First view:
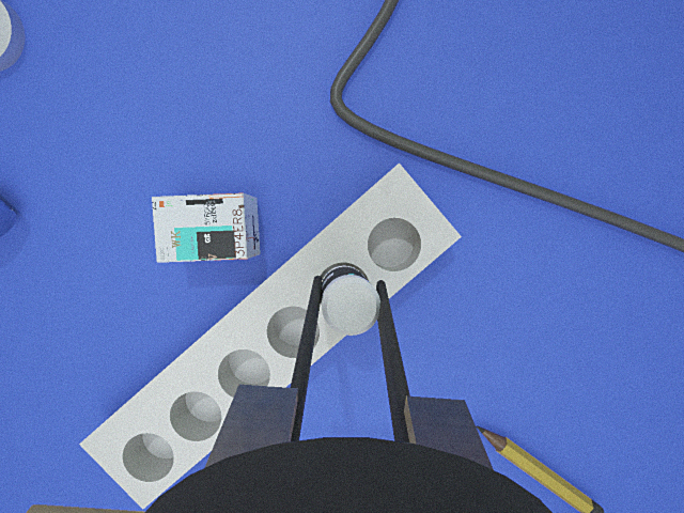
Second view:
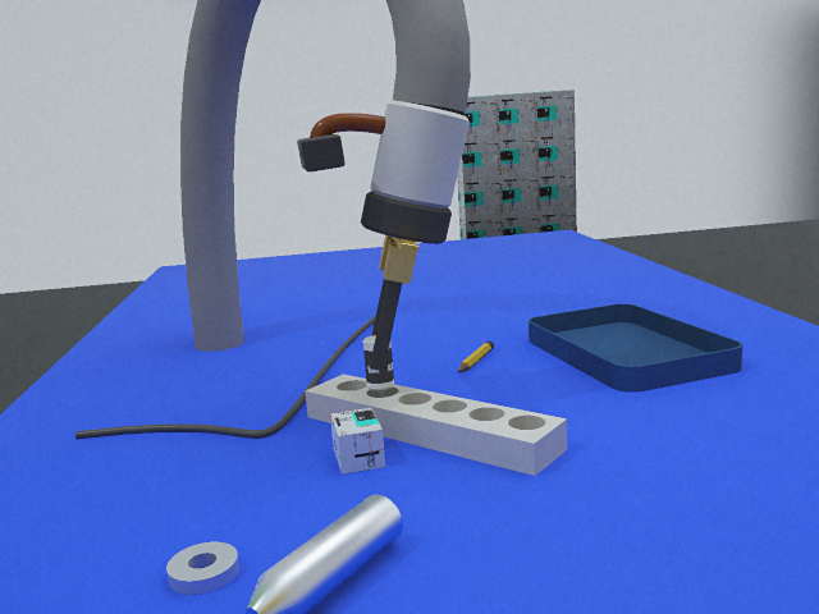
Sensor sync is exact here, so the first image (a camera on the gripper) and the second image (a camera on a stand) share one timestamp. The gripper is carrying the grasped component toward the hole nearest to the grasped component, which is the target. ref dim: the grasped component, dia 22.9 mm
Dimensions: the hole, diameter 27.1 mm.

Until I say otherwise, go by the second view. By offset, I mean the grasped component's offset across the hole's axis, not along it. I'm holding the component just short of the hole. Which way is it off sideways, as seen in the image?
Left.

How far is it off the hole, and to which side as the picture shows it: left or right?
1.1 mm to the left

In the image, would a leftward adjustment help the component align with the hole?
No

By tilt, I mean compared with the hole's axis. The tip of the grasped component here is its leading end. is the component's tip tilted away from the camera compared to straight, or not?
no

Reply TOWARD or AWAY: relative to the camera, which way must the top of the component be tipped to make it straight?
TOWARD

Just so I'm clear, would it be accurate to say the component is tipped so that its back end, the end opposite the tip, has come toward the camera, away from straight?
No
